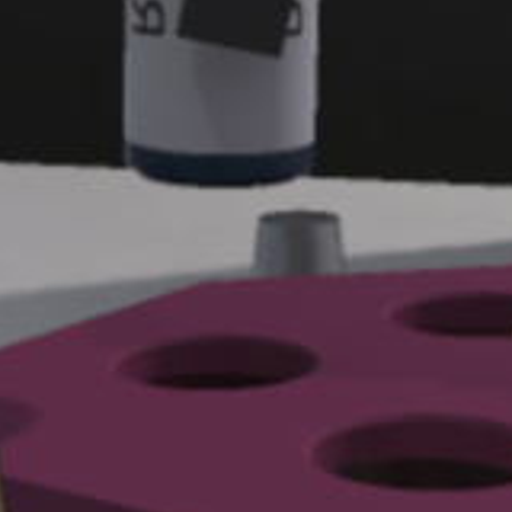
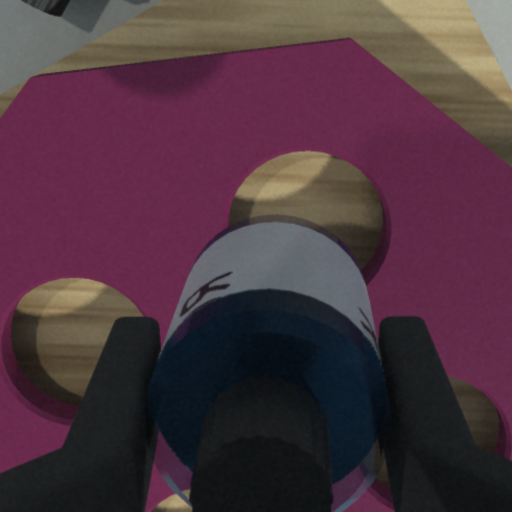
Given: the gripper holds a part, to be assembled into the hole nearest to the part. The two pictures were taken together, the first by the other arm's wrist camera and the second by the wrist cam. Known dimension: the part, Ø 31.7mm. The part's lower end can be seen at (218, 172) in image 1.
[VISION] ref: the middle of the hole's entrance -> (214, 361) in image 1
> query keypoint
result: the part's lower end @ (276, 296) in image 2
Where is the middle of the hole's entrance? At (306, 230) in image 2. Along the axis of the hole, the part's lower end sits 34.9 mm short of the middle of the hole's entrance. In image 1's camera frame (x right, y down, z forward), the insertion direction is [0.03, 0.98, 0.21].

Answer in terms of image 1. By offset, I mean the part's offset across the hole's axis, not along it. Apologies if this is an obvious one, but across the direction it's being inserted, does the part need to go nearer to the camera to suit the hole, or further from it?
further
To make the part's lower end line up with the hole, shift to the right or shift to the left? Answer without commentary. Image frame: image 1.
left
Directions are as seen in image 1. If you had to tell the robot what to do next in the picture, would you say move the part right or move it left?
I'd say move it left.
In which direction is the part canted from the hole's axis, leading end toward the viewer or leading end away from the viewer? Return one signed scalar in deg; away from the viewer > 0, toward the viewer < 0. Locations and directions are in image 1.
1.3
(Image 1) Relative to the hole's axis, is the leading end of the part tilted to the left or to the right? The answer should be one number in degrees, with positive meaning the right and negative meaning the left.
-1.9
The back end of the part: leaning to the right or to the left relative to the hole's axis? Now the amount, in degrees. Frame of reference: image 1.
1.9 degrees right
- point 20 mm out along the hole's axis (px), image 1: (212, 250)
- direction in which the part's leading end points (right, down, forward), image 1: [0.00, 0.97, 0.23]
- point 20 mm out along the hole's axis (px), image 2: (309, 261)
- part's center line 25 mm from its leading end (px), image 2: (270, 368)
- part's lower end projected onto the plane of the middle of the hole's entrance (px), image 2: (278, 234)
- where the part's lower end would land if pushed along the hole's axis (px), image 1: (221, 370)
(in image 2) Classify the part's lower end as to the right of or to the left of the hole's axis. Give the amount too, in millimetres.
6.4 mm left
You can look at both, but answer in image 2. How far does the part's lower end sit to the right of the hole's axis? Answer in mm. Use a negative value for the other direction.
-6.4
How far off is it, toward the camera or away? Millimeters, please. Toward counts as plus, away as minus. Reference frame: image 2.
-0.8 mm
